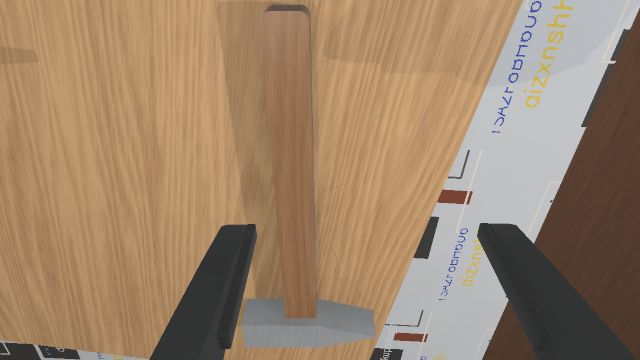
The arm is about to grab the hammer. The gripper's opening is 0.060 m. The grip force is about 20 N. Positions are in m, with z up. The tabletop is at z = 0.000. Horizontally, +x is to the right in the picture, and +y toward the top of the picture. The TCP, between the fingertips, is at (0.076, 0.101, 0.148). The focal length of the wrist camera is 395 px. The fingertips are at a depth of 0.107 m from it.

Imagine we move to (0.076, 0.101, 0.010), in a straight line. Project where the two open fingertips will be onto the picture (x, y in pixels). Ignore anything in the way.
(293, 76) and (399, 75)

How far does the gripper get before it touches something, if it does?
About 0.128 m
